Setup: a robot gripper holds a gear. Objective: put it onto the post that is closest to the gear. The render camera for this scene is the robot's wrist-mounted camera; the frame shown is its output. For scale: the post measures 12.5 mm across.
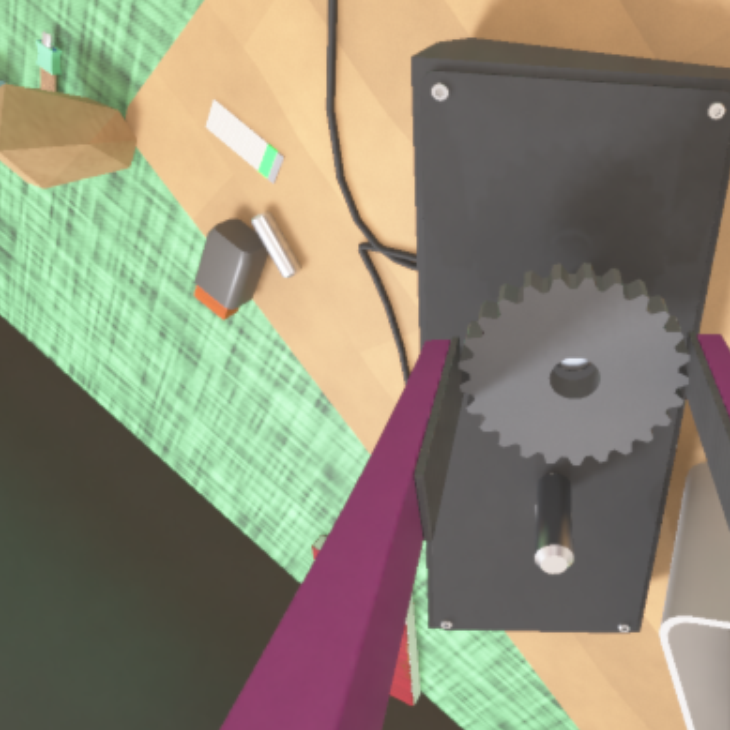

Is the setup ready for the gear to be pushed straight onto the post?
Yes. It's lined up and straight, so guide it straight on.
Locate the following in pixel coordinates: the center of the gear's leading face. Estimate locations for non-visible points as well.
(573, 360)
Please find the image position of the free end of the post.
(574, 357)
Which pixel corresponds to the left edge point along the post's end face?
(558, 358)
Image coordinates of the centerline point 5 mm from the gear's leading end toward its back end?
(574, 373)
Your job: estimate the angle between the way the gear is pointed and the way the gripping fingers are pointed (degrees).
0
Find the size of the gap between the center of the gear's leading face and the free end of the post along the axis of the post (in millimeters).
1
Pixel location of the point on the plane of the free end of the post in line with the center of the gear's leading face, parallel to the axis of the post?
(573, 357)
